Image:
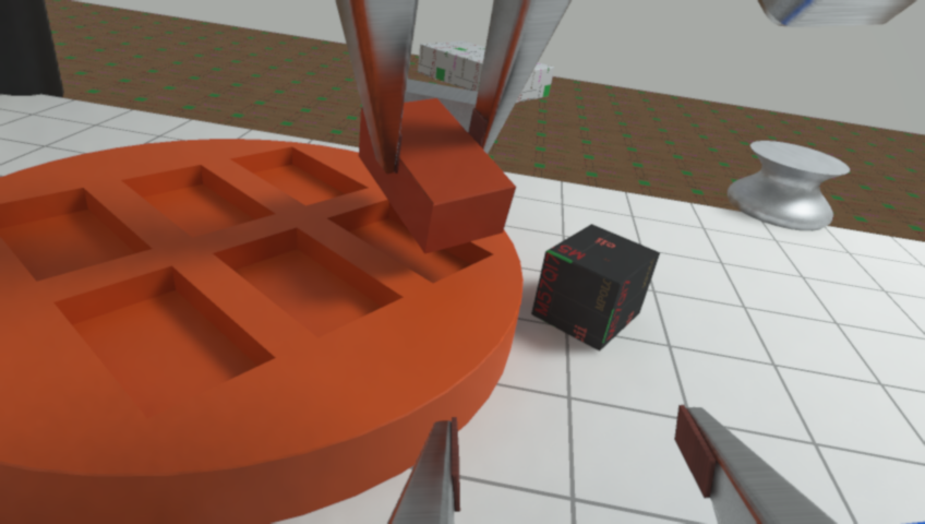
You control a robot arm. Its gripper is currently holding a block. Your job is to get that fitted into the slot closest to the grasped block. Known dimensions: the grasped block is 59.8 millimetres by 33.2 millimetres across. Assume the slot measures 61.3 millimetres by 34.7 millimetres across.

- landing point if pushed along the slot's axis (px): [423, 233]
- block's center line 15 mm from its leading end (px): [432, 162]

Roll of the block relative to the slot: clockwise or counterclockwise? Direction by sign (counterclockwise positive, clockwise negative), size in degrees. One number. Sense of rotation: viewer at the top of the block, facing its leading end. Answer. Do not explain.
-16
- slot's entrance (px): [408, 235]

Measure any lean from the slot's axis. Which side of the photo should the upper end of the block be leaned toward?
The left.
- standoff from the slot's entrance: 18 mm
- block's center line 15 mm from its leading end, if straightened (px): [431, 157]

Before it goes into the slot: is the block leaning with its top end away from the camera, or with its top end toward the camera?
toward

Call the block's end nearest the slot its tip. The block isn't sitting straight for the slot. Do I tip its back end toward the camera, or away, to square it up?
Away
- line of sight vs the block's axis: 52°

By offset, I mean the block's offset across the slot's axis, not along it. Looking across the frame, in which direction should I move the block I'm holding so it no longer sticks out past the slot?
To the left.

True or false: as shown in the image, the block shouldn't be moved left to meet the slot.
False
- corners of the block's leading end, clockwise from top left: [360, 158], [429, 145], [500, 233], [425, 253]
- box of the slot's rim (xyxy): [326, 198, 494, 283]

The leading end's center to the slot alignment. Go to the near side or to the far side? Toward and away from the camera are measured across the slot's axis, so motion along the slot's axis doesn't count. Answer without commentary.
near side

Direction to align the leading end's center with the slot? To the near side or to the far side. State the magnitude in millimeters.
3 mm to the near side

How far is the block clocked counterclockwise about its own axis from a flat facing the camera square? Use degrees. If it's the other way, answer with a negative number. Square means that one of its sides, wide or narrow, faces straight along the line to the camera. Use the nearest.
+33
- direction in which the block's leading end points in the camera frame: [-0.17, 0.70, 0.70]
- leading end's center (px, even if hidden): [427, 194]
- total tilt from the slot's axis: 15°
